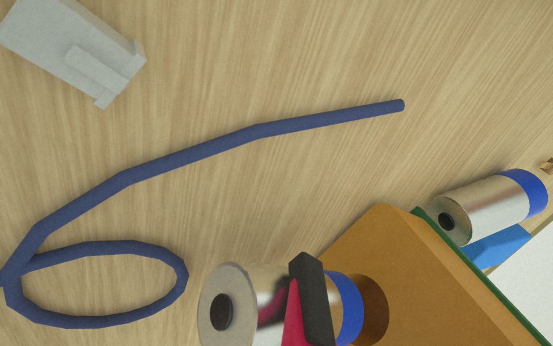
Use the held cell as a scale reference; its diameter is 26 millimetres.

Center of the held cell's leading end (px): (332, 307)
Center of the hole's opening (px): (357, 308)
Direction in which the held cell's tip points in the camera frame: [0.70, 0.26, 0.67]
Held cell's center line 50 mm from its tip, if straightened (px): (223, 311)
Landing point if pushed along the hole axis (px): (357, 306)
